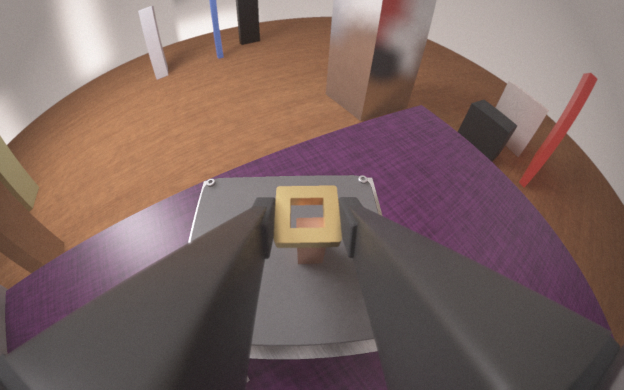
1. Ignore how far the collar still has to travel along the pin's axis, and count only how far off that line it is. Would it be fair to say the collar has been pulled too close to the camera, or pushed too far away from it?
pushed
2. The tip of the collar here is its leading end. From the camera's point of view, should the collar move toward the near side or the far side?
Toward the near side.
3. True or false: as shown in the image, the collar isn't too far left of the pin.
False
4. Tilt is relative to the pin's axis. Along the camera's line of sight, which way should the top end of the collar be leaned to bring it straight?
Away from the camera
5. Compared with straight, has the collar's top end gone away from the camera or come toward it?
Toward
